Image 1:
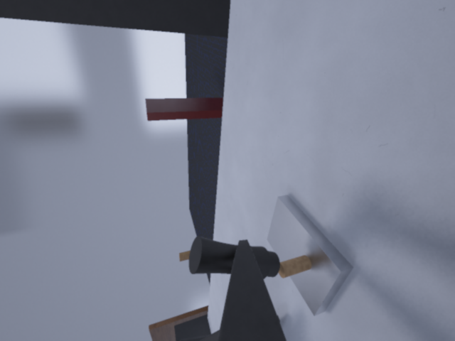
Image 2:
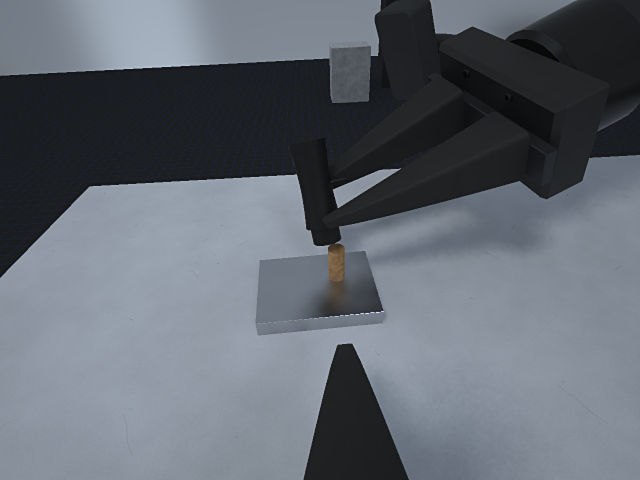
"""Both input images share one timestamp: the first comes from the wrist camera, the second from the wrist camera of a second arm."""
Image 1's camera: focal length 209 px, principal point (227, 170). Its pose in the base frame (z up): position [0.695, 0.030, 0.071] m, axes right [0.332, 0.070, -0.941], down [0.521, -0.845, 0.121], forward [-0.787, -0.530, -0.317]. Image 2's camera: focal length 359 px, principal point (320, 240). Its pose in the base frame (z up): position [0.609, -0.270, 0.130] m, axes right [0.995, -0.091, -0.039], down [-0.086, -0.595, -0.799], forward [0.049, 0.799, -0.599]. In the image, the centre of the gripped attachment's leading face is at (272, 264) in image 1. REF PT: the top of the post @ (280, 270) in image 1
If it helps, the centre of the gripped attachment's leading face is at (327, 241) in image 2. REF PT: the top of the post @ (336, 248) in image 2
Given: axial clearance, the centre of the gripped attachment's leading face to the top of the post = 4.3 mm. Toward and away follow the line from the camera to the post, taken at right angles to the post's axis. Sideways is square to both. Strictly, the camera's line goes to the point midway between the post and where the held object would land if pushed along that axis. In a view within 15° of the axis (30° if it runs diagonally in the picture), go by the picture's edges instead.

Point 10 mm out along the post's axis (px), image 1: (268, 274)
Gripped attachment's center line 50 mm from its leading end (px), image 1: (207, 255)
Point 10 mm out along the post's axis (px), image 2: (336, 234)
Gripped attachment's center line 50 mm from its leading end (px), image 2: (309, 156)
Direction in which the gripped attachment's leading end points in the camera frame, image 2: [0.20, 0.94, 0.26]
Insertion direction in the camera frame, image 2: [0.04, 0.80, 0.60]
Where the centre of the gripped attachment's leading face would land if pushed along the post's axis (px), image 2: (327, 247)
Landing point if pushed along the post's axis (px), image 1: (277, 262)
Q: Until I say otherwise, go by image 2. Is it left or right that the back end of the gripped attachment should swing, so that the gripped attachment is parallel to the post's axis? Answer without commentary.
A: Right
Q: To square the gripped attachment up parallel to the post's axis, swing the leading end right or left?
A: Left
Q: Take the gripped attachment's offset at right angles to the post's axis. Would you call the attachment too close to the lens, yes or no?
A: No
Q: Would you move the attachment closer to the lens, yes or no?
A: Yes
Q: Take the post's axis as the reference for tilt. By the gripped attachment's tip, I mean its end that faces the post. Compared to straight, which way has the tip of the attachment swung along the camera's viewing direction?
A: Toward the camera
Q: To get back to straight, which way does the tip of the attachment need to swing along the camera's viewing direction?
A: Away from the camera
